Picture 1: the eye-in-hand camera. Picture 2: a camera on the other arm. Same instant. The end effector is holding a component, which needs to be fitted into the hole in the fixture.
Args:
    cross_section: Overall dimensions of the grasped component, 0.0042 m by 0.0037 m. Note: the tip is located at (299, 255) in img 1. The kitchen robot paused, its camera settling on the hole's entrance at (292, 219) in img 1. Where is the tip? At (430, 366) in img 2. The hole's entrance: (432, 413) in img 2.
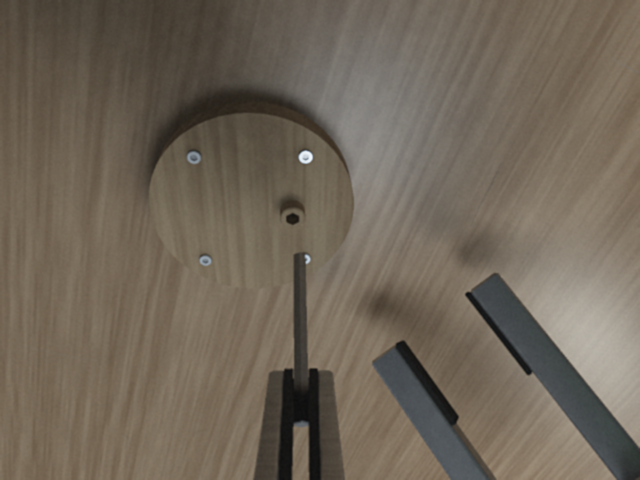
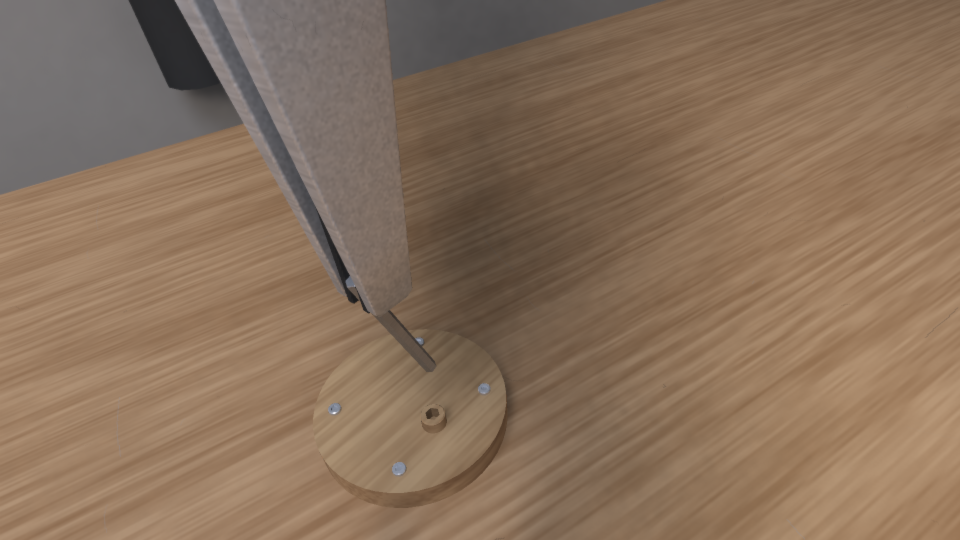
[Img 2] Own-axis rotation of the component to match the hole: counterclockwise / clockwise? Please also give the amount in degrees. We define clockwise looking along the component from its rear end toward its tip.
clockwise, 1°
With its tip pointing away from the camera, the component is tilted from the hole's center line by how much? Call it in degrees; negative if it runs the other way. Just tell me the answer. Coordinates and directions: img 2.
10
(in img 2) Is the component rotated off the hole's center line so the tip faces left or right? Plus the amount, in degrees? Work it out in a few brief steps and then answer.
Tip at (430, 366)
30 mm back along its center line: (389, 321)
If it were straight, that would be at (416, 297)
The difference has a component of 31.1 px left
At about 3.68 px/mm, that's 31.1 / 3.68 = 8.5 mm
Its rear end leans asin(8.5 / 30) = 16° that way, so its tip points right
So: right, 16°
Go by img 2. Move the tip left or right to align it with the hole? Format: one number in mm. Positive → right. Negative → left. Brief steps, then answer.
Tip at (430, 366), hole at (432, 413)
Gap along the axis ≈ 24.2 mm
Pushed straight in, it lands at (440, 411)
Its miss has a component of 8.1 px right
Scale that way ≈ 2.94 px/mm
Offset = 8.1 / 2.94 = 2.8 mm
So: -2.8
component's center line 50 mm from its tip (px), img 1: (301, 422)
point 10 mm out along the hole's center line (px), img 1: (293, 235)
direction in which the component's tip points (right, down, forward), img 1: [-0.03, -0.80, 0.59]
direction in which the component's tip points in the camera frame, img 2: [0.30, 0.55, 0.78]
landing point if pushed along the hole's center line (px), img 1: (297, 213)
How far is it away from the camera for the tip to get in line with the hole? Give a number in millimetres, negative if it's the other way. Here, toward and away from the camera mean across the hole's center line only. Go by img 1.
2.2
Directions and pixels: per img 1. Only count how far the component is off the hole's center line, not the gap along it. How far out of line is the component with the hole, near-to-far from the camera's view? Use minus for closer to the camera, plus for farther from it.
-2.2 mm
